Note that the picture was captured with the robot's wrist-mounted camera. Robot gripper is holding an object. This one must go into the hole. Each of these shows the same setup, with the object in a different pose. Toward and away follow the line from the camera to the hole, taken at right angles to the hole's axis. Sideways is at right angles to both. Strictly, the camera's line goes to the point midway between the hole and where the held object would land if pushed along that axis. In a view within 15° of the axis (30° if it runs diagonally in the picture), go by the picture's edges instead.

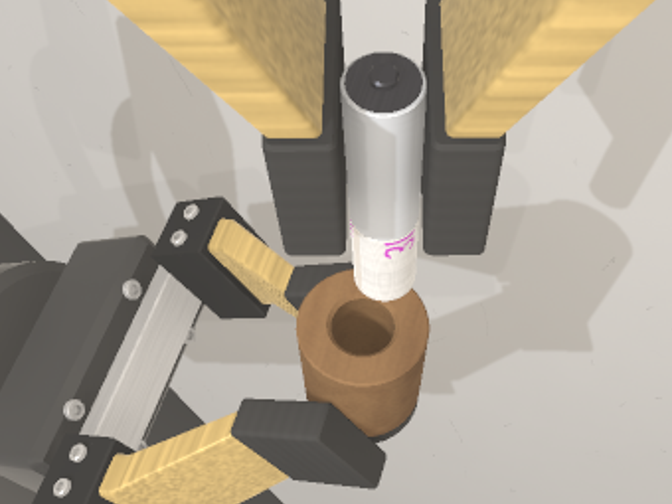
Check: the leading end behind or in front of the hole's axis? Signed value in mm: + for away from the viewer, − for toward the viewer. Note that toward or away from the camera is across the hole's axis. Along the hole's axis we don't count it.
3.9
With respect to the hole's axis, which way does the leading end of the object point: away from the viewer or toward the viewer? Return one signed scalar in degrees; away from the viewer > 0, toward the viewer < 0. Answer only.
0
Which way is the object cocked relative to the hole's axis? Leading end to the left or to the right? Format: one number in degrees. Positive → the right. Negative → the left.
2
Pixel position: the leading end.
(384, 275)
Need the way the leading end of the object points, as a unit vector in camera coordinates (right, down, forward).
[0.00, 0.39, 0.92]
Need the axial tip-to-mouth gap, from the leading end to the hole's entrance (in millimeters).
10.4

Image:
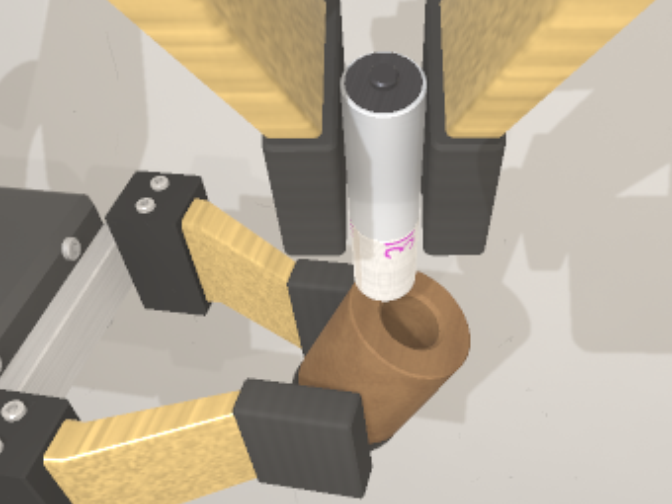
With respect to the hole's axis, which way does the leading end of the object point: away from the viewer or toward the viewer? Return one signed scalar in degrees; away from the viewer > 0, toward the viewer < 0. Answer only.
21
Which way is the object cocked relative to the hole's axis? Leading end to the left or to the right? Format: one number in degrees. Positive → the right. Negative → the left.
17
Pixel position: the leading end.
(384, 275)
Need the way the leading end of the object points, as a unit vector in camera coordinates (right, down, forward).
[0.00, 0.39, 0.92]
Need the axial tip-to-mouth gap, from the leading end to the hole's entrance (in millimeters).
5.5

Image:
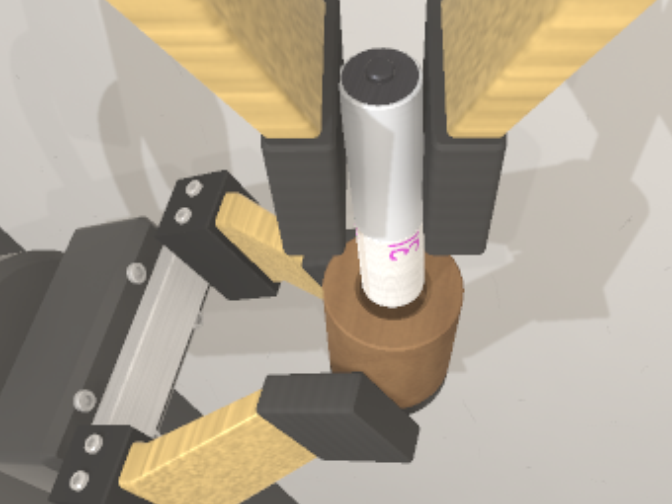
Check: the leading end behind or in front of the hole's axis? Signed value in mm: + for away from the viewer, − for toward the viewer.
0.5
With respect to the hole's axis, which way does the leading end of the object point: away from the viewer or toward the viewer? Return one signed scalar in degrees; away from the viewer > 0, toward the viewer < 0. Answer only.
-3
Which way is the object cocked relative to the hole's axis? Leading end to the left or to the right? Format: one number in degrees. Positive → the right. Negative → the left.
4
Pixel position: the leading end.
(393, 282)
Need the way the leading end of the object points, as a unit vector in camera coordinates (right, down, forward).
[0.04, 0.44, 0.90]
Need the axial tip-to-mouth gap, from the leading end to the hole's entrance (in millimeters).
0.5

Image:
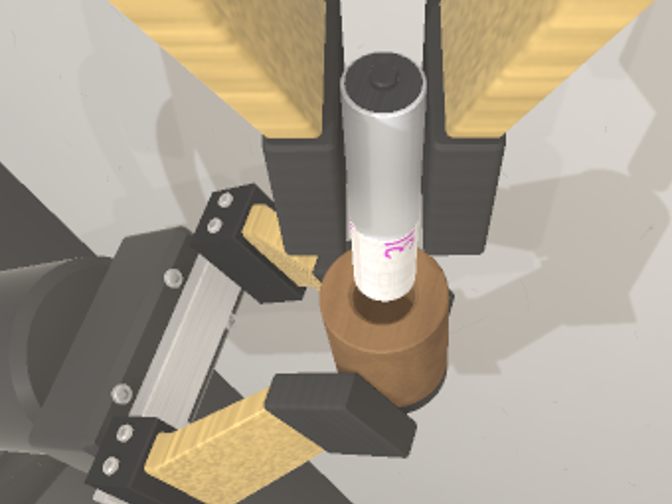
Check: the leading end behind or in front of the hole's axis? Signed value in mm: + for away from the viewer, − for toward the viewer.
-3.0
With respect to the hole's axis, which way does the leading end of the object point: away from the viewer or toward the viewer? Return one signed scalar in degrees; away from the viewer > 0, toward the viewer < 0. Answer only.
1
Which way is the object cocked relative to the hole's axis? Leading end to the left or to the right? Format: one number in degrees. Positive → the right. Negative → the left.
-3
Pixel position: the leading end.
(384, 275)
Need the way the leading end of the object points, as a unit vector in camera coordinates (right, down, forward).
[0.00, 0.39, 0.92]
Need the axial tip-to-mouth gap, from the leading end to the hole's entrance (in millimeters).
10.9

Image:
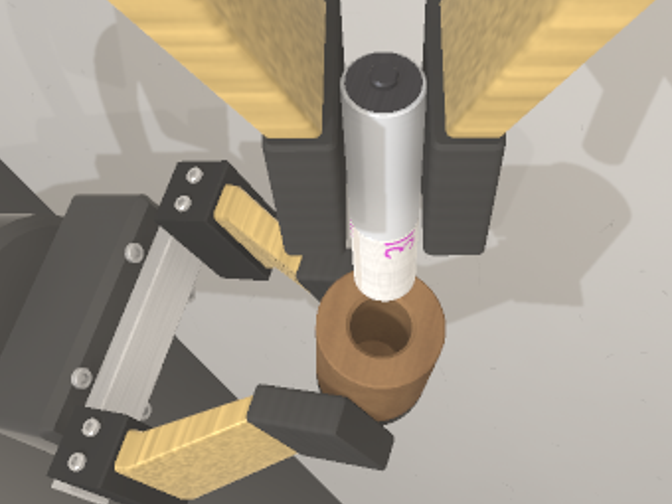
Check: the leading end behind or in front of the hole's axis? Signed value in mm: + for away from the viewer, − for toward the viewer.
4.2
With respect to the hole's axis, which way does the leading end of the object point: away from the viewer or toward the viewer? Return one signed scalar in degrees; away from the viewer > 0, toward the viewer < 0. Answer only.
-7
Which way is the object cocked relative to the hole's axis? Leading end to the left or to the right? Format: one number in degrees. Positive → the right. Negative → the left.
6
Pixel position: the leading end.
(384, 275)
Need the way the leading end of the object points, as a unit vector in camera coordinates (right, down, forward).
[0.00, 0.39, 0.92]
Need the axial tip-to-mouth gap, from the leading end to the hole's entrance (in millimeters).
12.5

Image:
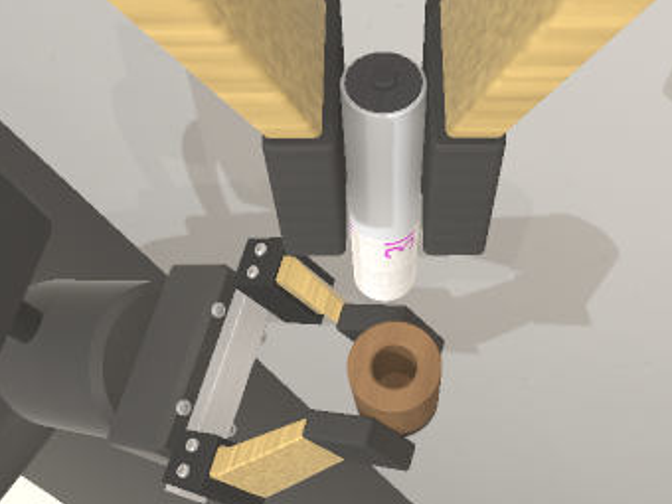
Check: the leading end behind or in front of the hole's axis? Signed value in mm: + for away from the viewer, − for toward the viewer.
-5.0
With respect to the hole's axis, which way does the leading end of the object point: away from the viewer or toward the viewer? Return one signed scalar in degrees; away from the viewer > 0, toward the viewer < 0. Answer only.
-7
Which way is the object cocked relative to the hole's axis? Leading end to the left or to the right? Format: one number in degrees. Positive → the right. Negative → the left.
-2
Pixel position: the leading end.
(384, 275)
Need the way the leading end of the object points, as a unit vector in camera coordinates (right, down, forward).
[0.00, 0.39, 0.92]
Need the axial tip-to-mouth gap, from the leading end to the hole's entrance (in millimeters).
66.5

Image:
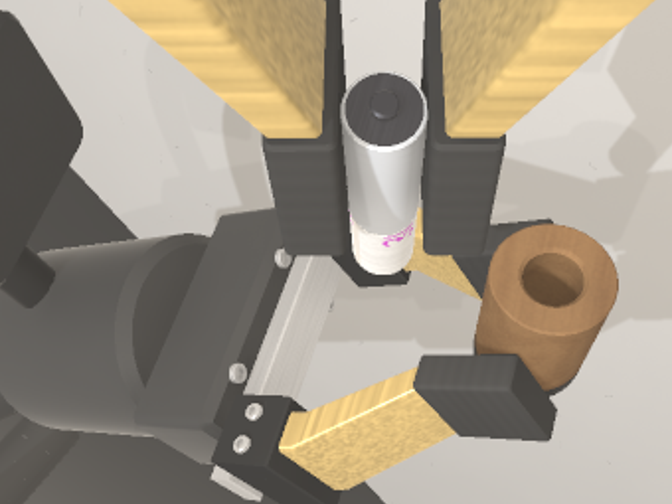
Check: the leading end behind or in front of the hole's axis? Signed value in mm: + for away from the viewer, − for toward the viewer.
-7.1
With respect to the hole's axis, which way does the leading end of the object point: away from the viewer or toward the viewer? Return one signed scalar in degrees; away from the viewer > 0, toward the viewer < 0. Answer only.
12
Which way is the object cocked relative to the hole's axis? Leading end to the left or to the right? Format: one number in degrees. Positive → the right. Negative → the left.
-3
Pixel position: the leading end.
(383, 247)
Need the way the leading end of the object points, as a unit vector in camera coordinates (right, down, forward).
[-0.01, 0.19, 0.98]
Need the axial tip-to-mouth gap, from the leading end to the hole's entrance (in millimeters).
11.4
